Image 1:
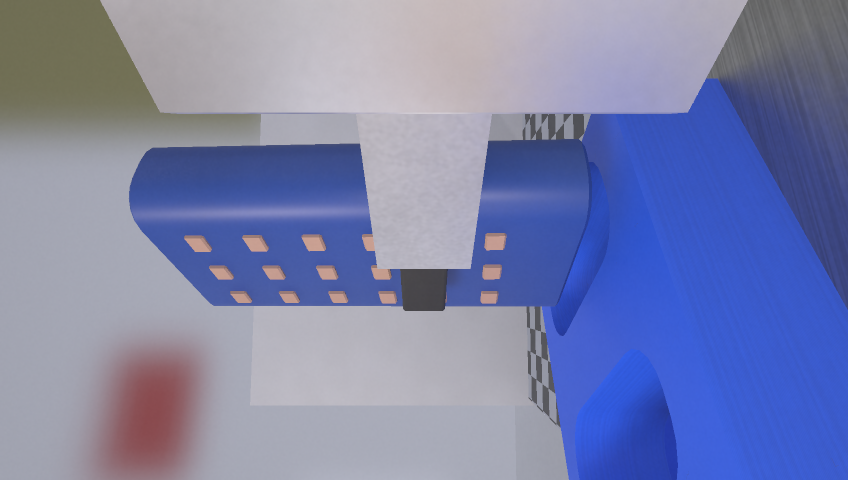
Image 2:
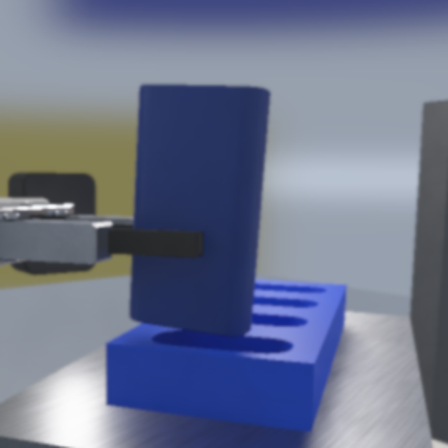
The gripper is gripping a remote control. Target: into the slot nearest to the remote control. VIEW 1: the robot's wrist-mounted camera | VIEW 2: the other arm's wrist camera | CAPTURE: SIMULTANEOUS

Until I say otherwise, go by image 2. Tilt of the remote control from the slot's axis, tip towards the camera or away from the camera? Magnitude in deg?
Away, 3 deg

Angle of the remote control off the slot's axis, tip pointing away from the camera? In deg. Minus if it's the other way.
3

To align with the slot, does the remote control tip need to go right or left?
Right

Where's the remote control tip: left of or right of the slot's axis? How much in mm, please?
Left, 12.4 mm

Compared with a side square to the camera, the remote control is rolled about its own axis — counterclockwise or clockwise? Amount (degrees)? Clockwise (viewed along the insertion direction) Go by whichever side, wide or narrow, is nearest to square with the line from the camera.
Clockwise, 19 deg

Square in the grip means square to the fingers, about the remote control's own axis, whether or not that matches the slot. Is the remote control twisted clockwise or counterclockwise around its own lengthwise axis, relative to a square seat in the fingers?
Clockwise

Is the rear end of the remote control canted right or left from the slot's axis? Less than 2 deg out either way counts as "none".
Right

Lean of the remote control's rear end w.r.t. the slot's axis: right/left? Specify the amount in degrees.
Right, 3 deg

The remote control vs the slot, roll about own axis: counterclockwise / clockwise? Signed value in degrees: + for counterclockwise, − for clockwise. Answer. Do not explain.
-3

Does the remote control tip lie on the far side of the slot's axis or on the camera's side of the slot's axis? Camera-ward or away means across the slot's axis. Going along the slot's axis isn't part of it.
Far side

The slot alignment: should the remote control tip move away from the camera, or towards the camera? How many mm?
Towards, 6.0 mm
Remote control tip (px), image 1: (566, 232)
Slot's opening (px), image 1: (572, 257)
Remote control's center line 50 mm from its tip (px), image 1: (346, 233)
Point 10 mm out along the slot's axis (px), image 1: (532, 257)
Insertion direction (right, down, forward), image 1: [1.00, 0.00, 0.00]
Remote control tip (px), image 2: (189, 323)
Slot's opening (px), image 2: (221, 341)
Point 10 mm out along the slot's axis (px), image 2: (222, 315)
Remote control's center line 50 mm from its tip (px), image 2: (197, 192)
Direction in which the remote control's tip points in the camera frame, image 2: [-0.06, 0.98, 0.18]
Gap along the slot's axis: 5.1 mm
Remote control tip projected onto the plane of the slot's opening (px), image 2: (188, 336)
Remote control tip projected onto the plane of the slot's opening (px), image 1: (589, 232)
